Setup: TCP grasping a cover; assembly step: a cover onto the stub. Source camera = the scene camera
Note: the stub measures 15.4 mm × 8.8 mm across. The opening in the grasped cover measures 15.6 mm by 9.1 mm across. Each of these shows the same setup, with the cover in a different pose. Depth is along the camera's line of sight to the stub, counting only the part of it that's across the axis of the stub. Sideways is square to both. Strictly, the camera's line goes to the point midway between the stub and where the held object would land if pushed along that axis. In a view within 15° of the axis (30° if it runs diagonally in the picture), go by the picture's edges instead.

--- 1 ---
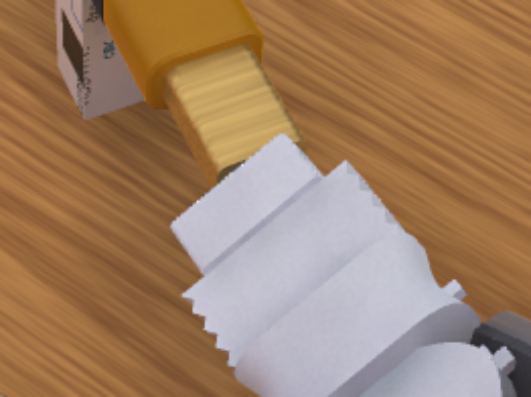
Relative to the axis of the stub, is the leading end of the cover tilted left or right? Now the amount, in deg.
7° left
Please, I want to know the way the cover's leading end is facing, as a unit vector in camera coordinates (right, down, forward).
[-0.50, -0.62, 0.60]

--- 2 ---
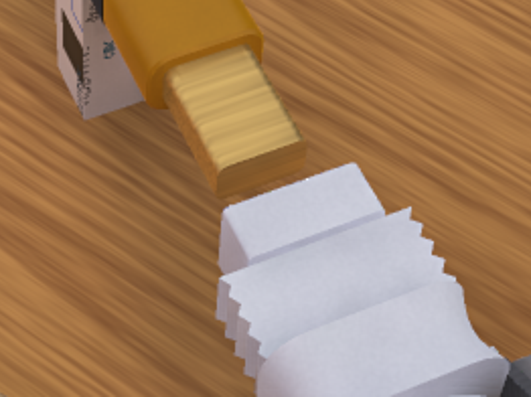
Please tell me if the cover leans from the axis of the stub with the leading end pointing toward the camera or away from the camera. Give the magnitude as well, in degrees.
0°
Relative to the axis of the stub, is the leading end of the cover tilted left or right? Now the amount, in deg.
0°
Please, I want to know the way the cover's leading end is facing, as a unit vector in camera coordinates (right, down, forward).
[-0.39, -0.67, 0.63]

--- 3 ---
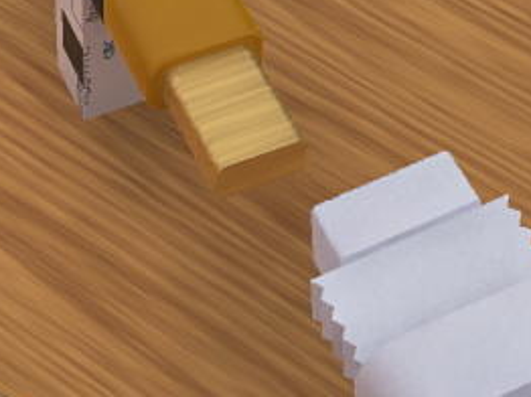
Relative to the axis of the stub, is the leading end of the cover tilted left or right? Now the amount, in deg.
0°
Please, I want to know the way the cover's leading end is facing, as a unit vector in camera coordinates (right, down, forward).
[-0.39, -0.67, 0.63]
